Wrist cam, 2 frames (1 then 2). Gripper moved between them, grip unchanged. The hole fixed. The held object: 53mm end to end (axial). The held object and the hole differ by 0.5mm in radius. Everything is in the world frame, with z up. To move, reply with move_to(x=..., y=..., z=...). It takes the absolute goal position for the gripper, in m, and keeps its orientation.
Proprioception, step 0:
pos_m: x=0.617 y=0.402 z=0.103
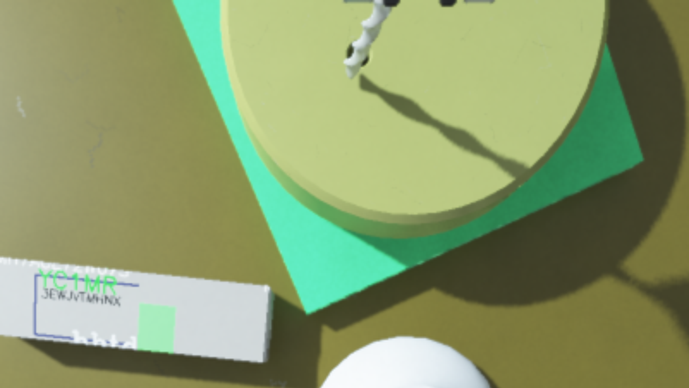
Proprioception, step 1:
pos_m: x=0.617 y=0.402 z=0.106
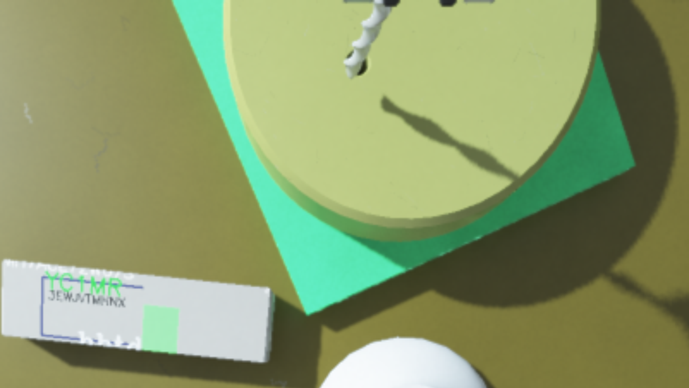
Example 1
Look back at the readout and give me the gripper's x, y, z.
x=0.617 y=0.402 z=0.106
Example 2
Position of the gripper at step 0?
x=0.617 y=0.402 z=0.103
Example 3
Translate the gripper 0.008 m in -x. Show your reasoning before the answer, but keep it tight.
Now at x=0.617 y=0.402 z=0.106
Move by x=-0.008 y=0.000 z=0.000
x: 0.617 - 0.008 = 0.609
y: 0.402 + 0.000 = 0.402
z: 0.106 + 0.000 = 0.106
=> move_to(x=0.609, y=0.402, z=0.106)
